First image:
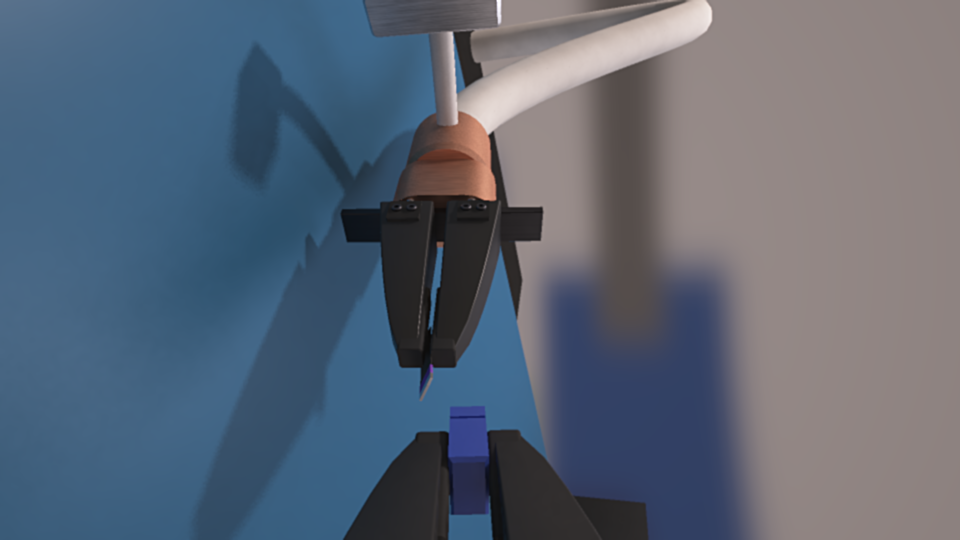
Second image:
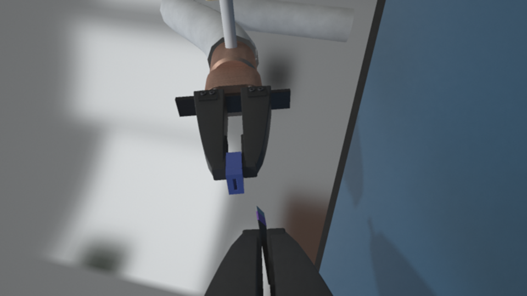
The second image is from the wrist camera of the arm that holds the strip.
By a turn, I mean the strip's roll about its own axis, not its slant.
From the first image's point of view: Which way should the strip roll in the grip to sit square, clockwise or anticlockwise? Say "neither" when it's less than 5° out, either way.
anticlockwise

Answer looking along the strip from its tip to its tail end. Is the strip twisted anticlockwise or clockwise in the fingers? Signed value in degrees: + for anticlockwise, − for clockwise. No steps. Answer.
-26

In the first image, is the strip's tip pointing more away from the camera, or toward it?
toward
